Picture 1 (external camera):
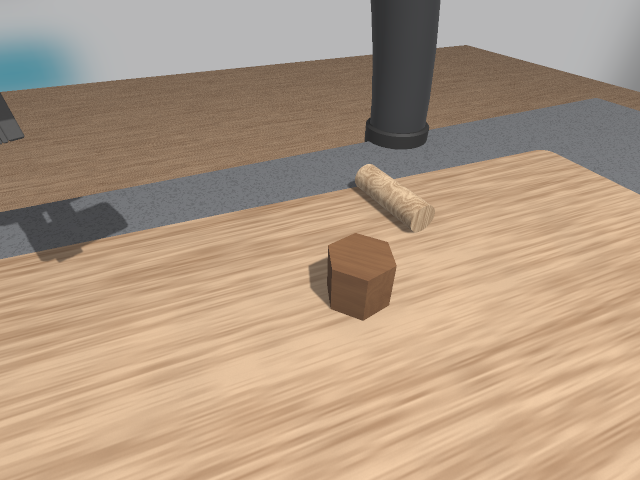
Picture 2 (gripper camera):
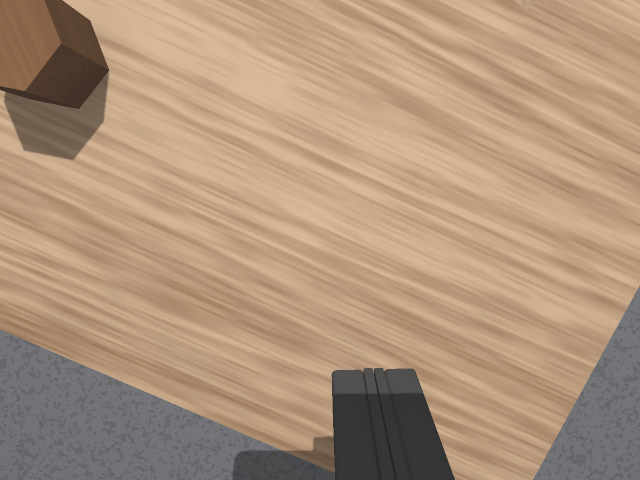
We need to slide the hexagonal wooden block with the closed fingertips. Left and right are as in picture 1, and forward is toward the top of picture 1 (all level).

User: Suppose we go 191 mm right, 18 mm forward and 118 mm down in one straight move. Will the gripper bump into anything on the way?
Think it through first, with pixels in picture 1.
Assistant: Path of the gripper's tip: [1, 142] to [369, 287]
Height above the table: 138 mm to 20 mm
After 185 mm, a finger hits the hexagonal wooden block at [331, 262].
Answer: Yes
